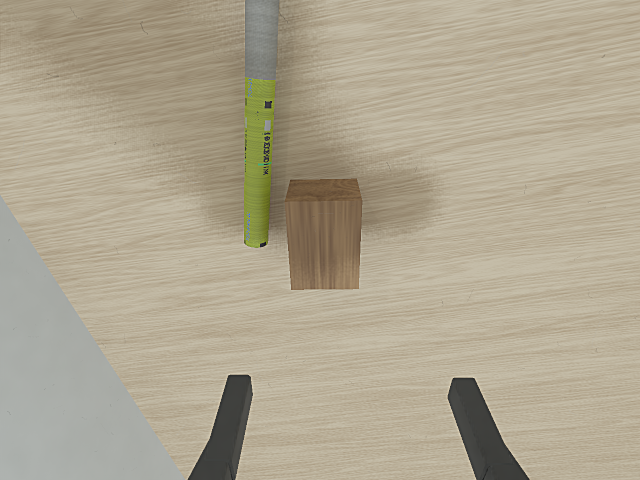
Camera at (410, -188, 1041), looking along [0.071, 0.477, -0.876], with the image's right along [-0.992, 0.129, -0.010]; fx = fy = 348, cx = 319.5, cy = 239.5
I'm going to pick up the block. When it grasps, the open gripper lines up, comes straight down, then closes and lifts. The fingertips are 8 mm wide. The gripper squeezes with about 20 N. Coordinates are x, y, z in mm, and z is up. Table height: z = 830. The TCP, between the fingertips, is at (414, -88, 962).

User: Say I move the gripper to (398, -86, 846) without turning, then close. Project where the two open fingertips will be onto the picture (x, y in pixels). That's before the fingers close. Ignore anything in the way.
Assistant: (310, 228) and (415, 229)

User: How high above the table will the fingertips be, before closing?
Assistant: 16 mm

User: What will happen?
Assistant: A finger hits the block on the way in.

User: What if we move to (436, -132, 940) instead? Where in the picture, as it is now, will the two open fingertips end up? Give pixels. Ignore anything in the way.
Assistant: (169, 247) and (366, 249)

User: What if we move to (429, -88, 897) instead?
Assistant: (244, 277) and (376, 278)

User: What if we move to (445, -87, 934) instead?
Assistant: (190, 334) and (350, 336)

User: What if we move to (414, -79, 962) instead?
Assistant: (257, 402) and (447, 404)

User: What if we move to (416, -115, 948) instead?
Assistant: (234, 298) and (431, 300)

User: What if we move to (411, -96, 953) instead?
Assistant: (259, 347) and (450, 349)
